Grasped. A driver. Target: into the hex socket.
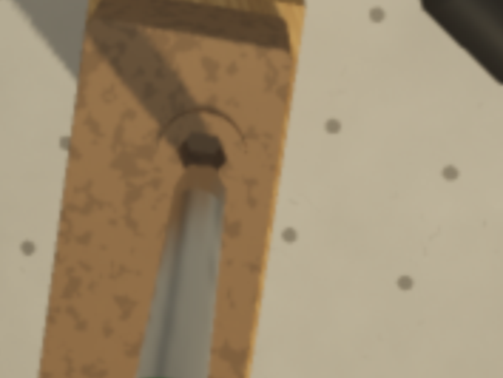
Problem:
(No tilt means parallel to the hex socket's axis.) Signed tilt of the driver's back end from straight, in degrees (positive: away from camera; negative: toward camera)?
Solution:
+3.7°

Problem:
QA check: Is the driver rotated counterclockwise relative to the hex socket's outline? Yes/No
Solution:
Yes

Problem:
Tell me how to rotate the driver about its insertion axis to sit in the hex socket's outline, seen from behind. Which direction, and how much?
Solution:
Clockwise, 6.1 degrees

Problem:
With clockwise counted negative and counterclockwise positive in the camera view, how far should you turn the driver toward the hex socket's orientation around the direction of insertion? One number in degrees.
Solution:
-6.1°
